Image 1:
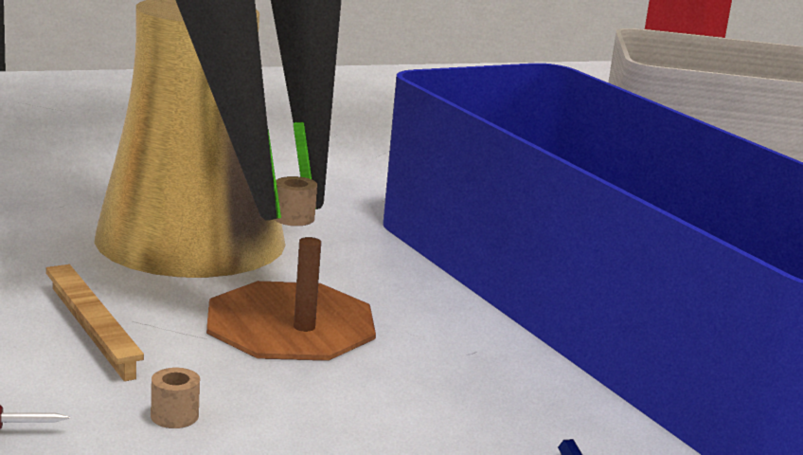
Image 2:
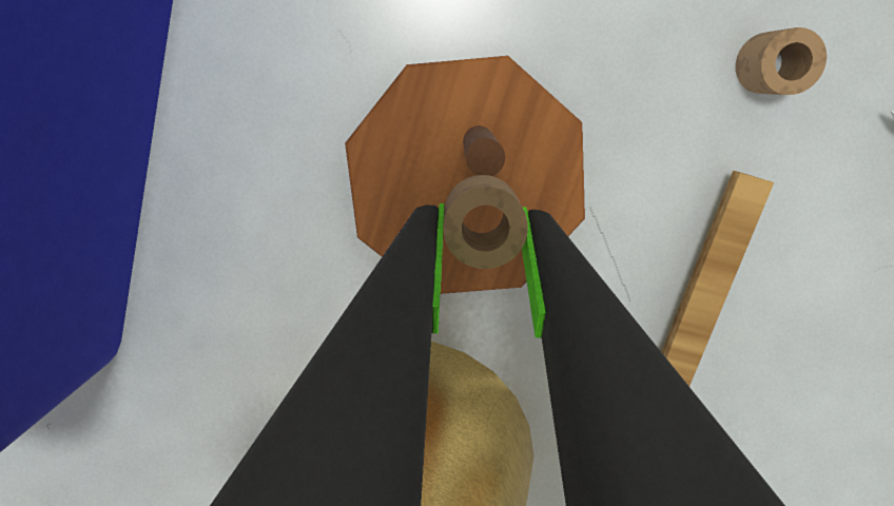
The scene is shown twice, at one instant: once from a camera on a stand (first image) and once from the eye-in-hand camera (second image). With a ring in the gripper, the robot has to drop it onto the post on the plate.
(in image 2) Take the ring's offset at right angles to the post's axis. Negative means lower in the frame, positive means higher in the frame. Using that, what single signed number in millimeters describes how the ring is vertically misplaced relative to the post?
-10.3 mm

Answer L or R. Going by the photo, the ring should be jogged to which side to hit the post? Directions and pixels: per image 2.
R

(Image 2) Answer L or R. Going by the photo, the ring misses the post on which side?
L

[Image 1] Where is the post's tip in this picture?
[310, 241]

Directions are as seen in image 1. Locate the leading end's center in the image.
[293, 218]

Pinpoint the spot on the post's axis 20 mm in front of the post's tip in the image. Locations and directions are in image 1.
[313, 188]

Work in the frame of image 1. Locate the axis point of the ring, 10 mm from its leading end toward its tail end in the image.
[295, 192]

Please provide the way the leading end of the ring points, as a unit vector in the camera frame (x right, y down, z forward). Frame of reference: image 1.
[-0.09, 0.93, 0.36]

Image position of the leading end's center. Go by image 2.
[481, 212]

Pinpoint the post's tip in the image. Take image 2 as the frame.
[485, 157]

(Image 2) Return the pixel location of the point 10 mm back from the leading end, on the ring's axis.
[484, 223]

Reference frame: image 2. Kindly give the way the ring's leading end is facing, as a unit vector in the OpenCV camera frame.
[0.00, -0.26, 0.96]

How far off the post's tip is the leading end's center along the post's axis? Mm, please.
5.0 mm

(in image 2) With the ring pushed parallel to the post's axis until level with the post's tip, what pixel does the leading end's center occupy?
[480, 207]

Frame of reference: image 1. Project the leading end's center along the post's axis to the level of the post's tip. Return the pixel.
[293, 231]

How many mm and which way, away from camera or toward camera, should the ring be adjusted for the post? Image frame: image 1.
8.0 mm toward the camera.

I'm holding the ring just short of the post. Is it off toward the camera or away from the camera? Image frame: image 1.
It's off away from the camera.
